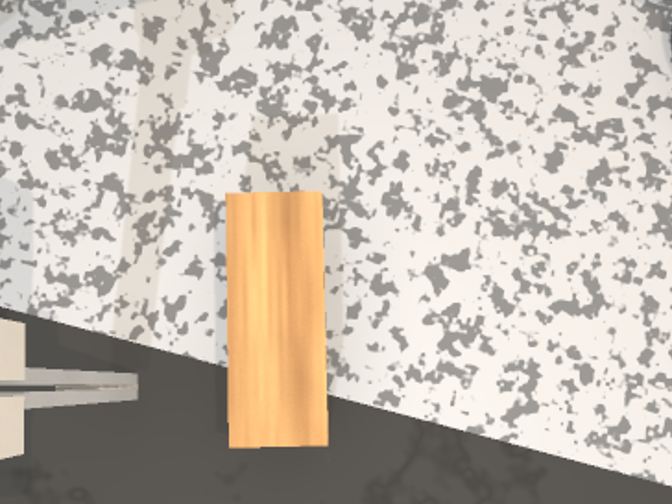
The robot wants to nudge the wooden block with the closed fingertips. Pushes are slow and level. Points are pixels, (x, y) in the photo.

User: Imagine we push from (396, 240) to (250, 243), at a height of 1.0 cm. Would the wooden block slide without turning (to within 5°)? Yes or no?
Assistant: No

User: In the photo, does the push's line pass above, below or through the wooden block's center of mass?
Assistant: Above it

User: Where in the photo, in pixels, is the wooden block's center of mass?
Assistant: (279, 322)
